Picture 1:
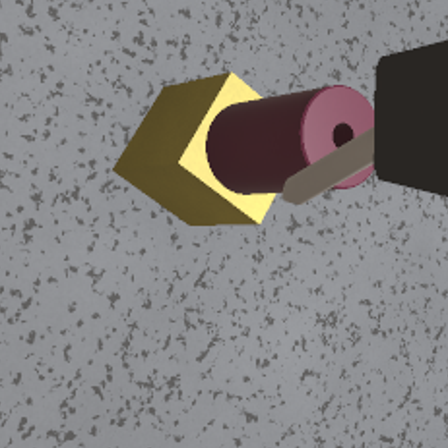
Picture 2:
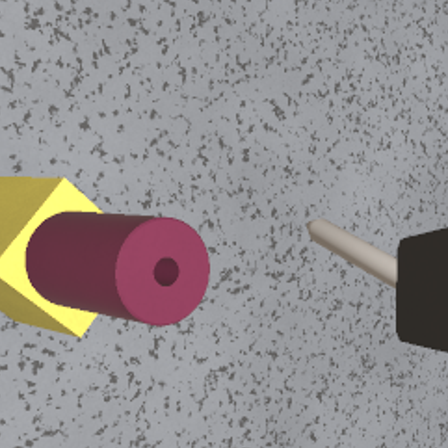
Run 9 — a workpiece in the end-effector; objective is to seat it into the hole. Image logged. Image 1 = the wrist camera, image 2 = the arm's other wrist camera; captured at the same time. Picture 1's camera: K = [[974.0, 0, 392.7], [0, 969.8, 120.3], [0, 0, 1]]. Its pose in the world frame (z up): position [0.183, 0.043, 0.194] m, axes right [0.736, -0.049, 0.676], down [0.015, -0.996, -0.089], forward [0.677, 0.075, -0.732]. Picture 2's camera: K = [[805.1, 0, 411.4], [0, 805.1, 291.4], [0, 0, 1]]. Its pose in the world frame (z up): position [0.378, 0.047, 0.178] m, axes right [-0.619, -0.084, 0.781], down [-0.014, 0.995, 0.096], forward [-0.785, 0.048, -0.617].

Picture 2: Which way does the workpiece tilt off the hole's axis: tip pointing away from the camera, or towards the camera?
Away
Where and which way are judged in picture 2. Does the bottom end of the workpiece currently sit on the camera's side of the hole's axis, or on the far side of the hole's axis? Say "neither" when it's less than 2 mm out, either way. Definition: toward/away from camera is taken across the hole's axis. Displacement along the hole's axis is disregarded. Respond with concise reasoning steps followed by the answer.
Picture 2: tip at (310, 225), hole at (166, 271)
Picture 1: tip at (286, 196), hole at (343, 136)
Let g be the gap along the axis, d the offset away from picture 2's camera, and s the offset downward in picture 2
s ≈ -10.8 mm
In picture 2 it looks 24.0 mm out along the axis: 0.57 g + 0.82 d + 0.05 s = 24.0
In picture 1 it looks -10.0 mm out along the axis: 0.64 g - 0.76 d + 0.09 s = -10.0
Solving: g = 11.7 mm, d = 21.8 mm
Final answer: Far side
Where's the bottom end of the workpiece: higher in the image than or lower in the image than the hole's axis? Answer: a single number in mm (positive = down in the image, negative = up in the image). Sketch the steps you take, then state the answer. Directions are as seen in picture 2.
Tip at (310, 225), hole at (166, 271)
Gap along the axis ≈ 11.8 mm
Pushed straight in, it lands at (267, 222)
Its miss has a component of 58.8 px up in the image
Scale that way ≈ 5.45 px/mm
Offset = 58.8 / 5.45 = 10.8 mm
Final answer: -10.8
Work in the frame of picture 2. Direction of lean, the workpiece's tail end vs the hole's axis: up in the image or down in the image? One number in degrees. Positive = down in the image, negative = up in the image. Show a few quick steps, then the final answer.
Tip at (310, 225)
20 mm back along its center line: (382, 266)
If it were straight, that would be at (393, 230)
The difference has a component of 36.6 px down in the image
At about 5.89 px/mm, that's 36.6 / 5.89 = 6.2 mm
Its tail end leans asin(6.2 / 20) = 18° that way, so its tip points up in the image
Final answer: 18
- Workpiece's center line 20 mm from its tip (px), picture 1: (367, 148)
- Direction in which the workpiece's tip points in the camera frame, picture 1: [-0.65, 0.39, 0.65]
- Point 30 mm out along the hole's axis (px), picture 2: (284, 288)
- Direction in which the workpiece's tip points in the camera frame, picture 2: [-0.70, -0.40, 0.60]
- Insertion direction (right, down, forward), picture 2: [-0.78, -0.10, 0.62]
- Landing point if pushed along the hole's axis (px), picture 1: (243, 199)
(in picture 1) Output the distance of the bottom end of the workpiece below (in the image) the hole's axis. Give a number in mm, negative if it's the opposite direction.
9.2
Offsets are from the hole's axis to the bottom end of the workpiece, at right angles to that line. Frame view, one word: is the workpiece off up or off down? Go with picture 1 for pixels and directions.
down
